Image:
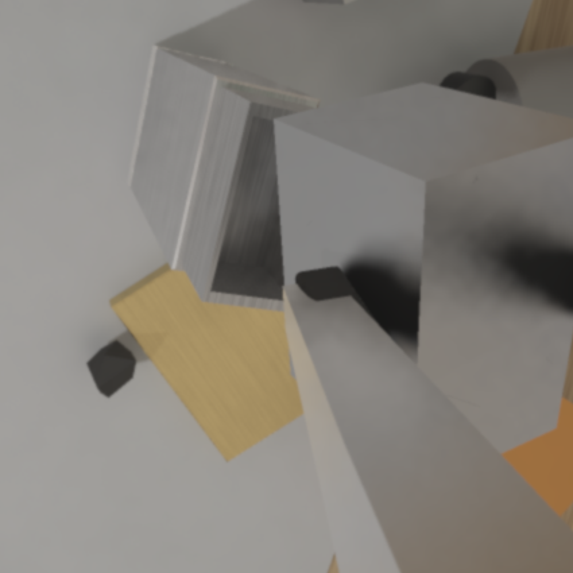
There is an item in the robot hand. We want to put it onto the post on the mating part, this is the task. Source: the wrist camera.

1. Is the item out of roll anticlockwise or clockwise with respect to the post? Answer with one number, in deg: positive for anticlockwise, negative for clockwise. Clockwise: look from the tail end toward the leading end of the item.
21
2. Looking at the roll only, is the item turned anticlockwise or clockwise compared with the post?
Anticlockwise
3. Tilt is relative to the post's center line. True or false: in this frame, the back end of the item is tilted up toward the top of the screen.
False
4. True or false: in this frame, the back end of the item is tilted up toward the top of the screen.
False
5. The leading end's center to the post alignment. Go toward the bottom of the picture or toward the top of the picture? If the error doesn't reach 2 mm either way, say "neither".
Down
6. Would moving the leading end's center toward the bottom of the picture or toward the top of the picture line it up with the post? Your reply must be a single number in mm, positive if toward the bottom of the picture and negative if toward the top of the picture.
3
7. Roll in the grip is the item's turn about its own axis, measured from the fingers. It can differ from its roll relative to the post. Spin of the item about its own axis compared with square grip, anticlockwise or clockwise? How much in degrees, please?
0°
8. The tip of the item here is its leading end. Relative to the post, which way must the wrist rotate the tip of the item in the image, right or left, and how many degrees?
Right, 11 degrees
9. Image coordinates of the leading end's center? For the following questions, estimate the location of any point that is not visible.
(351,237)
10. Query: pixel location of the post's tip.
(274,215)
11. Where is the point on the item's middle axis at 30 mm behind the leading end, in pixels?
(491,319)
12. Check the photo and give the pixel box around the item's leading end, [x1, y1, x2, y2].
[272, 82, 421, 373]
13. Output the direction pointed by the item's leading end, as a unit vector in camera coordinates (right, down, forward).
[-0.41, -0.41, 0.82]
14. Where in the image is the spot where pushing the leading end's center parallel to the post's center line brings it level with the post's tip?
(303,199)
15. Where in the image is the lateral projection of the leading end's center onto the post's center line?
(317,255)
